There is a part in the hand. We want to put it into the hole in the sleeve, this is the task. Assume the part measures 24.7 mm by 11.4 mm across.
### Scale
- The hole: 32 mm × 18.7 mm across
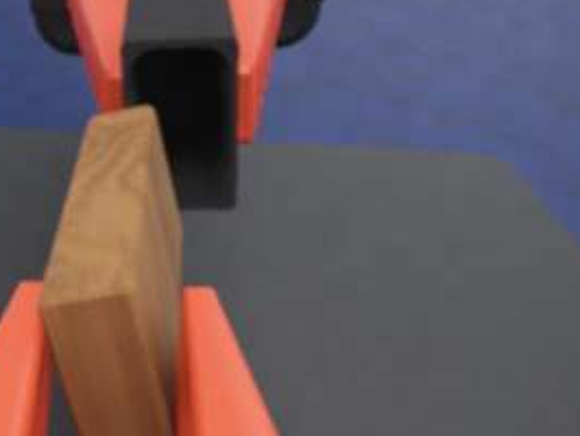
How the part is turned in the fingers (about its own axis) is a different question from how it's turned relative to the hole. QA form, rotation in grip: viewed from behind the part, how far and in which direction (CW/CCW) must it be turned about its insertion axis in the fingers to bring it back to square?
15° CW

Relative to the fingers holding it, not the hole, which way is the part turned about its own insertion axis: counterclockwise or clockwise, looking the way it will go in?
Counterclockwise

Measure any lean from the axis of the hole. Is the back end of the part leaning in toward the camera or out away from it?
toward

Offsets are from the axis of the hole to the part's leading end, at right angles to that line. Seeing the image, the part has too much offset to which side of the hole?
The left

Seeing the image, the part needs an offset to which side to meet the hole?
The right

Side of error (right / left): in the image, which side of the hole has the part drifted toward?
Left

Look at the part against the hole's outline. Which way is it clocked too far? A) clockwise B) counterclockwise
B

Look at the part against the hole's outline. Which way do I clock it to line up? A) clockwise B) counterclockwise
A
